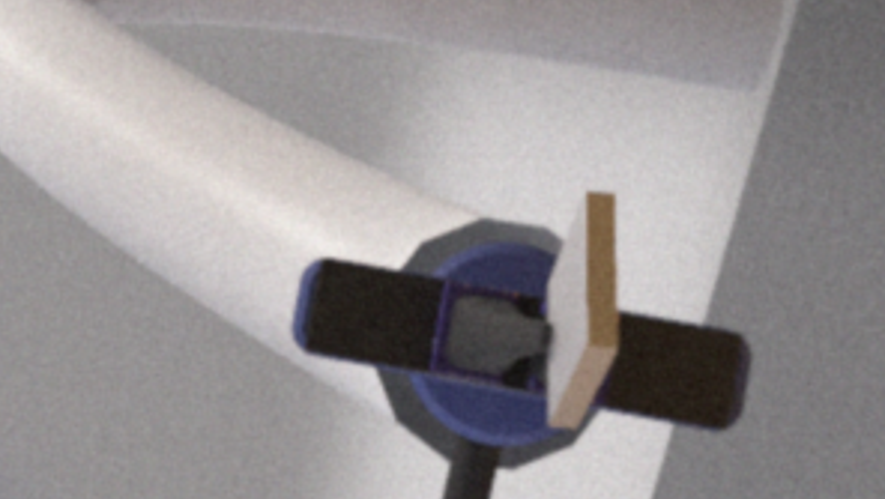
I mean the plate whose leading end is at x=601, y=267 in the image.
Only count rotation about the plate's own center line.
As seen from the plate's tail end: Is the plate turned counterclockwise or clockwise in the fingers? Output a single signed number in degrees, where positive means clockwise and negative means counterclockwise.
+7.3

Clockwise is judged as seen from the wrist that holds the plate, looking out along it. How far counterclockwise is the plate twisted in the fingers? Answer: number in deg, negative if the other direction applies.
-7.3

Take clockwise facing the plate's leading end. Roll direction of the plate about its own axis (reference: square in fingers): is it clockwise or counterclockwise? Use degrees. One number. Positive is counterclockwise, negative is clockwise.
+7.3
